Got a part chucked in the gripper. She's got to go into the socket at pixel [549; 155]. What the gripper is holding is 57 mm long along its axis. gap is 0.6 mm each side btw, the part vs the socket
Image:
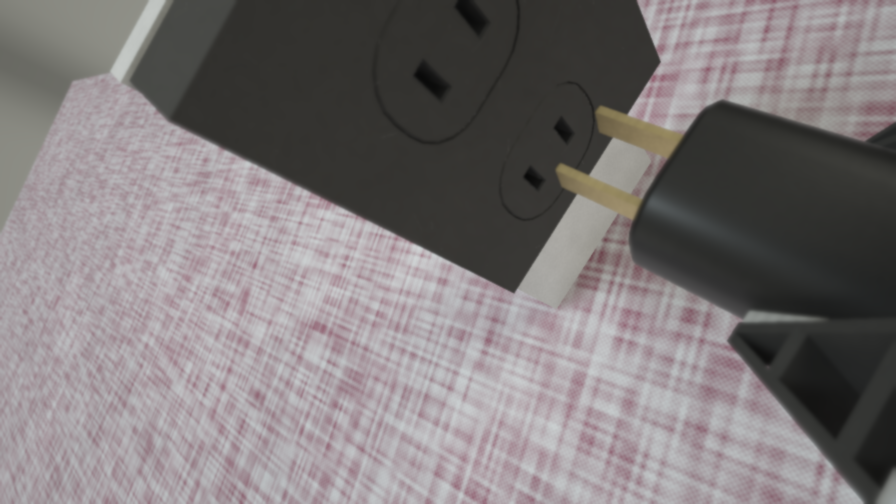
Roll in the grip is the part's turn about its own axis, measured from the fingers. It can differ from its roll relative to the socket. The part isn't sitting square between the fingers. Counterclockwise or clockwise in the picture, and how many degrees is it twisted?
Counterclockwise, 10°
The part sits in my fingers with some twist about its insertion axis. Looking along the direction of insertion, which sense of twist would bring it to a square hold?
Clockwise
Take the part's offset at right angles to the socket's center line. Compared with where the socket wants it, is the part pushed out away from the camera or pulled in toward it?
Pulled in
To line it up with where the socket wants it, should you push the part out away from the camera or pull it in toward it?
Push out
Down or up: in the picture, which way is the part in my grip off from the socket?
up
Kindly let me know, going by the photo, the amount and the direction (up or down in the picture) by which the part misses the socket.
Up, 3.6 mm
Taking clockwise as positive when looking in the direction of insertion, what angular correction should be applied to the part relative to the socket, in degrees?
-8°
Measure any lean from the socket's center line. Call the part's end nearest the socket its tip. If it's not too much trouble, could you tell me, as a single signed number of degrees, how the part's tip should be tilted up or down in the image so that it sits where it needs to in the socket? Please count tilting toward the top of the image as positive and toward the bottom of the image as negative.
-2°
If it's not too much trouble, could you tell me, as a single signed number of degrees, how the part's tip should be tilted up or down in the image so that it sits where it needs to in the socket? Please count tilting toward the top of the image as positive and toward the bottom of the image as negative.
-2°
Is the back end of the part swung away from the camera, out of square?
Yes
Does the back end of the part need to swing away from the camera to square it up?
No
